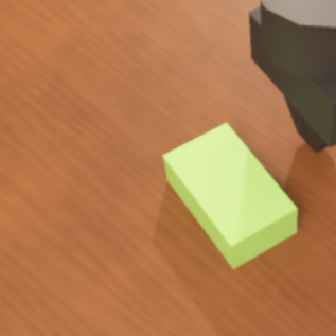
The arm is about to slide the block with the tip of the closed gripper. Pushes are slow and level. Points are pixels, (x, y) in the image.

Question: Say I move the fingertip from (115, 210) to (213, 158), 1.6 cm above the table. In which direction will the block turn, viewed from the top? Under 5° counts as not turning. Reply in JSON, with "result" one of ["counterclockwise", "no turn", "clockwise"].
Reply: {"result": "clockwise"}
